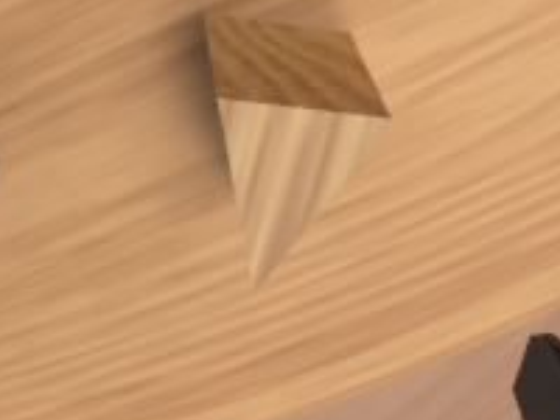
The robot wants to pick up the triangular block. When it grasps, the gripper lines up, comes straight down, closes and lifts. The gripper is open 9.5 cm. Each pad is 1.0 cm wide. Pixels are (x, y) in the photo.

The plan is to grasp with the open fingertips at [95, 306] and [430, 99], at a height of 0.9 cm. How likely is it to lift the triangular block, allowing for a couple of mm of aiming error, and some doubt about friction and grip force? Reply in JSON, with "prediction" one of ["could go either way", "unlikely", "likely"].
{"prediction": "could go either way"}
